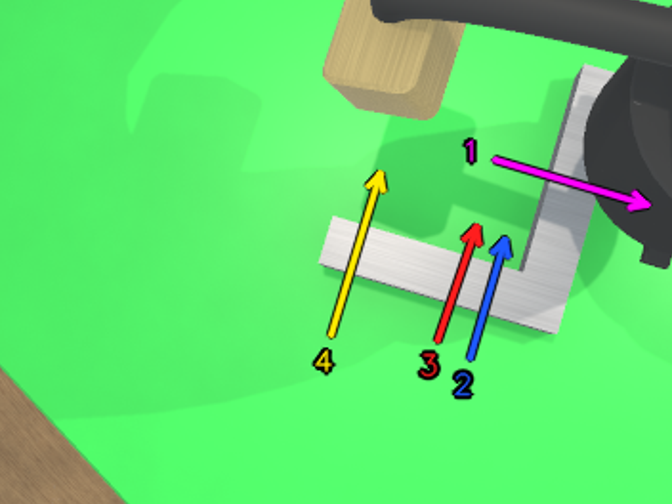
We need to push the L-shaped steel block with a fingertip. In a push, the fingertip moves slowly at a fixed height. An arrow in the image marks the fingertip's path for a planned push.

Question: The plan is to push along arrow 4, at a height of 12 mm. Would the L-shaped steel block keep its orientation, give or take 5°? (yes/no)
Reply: no

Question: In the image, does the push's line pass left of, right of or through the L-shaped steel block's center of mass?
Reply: Left of it

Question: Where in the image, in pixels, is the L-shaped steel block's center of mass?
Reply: (504, 229)

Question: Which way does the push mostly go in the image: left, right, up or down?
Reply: up

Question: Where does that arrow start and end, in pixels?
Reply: From (331, 335) to (380, 173)
